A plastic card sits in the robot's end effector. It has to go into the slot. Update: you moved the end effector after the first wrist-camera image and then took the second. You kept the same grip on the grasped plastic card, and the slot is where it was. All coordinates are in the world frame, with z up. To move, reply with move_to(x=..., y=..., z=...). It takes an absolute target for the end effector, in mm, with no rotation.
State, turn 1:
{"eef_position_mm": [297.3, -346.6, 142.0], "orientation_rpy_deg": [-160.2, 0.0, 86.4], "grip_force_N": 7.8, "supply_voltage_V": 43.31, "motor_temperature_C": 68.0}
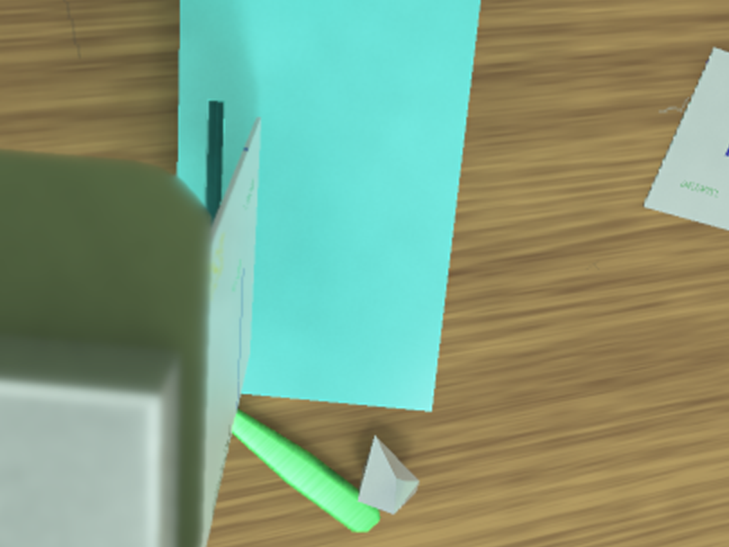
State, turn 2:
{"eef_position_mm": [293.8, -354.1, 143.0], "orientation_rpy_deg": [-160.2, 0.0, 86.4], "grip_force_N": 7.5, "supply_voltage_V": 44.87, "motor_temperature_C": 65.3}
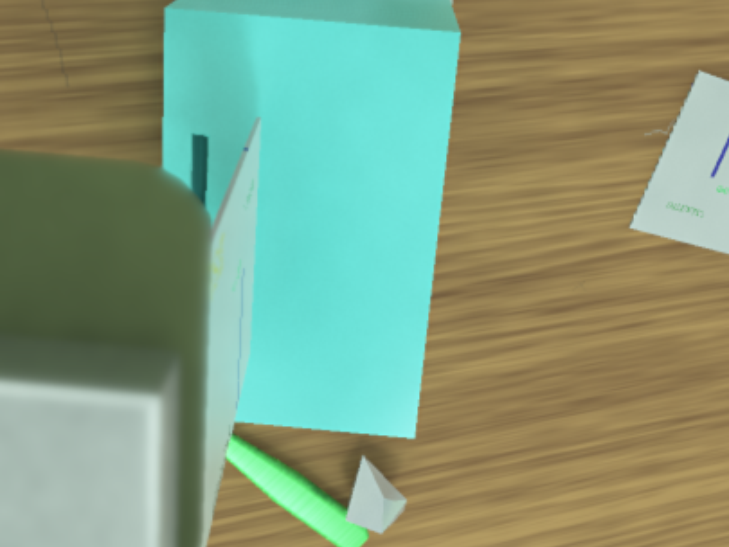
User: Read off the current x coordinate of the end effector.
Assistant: 293.8 mm
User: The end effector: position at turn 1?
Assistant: [297.3, -346.6, 142.0]
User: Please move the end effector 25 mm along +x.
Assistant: move_to(x=318.8, y=-354.1, z=143.0)
